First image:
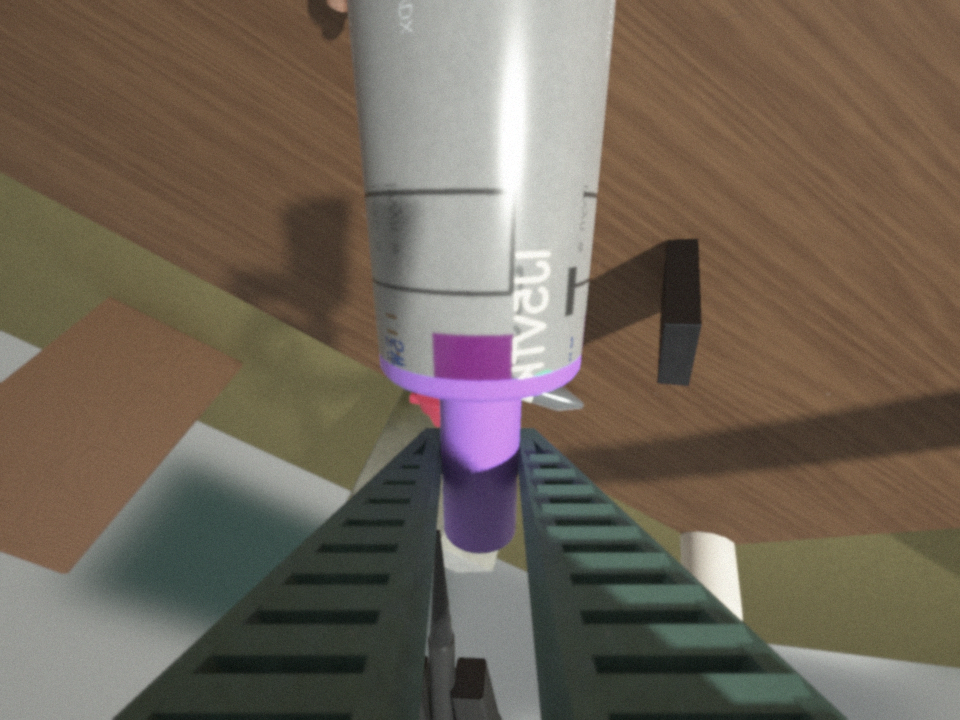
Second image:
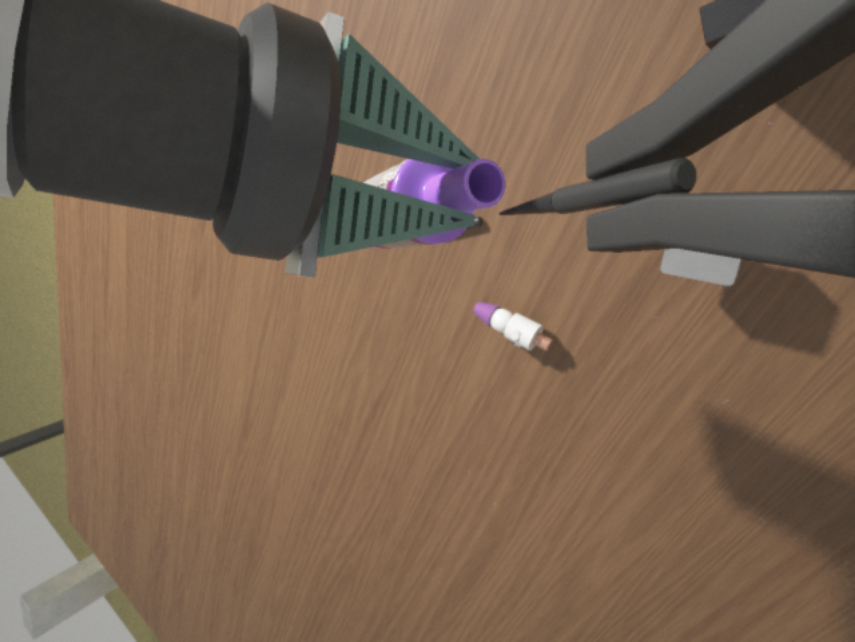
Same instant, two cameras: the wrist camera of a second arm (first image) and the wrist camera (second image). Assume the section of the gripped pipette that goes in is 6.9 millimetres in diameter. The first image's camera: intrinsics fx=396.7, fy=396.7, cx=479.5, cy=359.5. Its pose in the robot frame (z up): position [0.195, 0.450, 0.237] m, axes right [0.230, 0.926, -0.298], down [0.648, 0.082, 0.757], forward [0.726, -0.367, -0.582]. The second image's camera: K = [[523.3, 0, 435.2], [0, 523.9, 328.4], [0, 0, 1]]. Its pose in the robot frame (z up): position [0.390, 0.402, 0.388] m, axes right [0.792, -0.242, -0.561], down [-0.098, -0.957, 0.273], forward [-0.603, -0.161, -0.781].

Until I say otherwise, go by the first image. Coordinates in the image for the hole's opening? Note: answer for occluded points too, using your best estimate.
x=479, y=526

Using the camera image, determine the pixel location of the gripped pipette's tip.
x=437, y=531

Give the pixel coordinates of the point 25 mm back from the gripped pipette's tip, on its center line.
x=440, y=604

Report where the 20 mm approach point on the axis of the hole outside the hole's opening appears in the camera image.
x=479, y=585

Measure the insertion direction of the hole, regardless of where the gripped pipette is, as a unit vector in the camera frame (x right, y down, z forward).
[0.00, -0.94, -0.35]

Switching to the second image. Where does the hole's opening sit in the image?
x=485, y=183

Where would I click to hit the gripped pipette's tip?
x=500, y=213

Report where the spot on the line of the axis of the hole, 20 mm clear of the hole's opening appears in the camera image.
x=515, y=174

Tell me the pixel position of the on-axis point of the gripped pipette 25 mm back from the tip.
x=538, y=205

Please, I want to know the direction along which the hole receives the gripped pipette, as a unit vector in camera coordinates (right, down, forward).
[-0.41, -0.10, 0.91]

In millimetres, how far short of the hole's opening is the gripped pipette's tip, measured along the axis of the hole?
6 mm

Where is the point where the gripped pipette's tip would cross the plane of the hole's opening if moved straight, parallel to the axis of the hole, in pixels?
x=492, y=215

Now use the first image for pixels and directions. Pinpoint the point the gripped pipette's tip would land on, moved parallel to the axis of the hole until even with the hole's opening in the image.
x=437, y=513

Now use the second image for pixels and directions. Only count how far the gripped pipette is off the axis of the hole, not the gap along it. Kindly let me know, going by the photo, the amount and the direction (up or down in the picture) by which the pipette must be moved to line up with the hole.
Up, 12 mm

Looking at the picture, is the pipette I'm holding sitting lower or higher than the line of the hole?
lower

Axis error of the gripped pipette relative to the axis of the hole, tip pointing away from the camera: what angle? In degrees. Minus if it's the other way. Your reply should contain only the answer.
3

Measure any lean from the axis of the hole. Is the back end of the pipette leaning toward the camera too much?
Yes
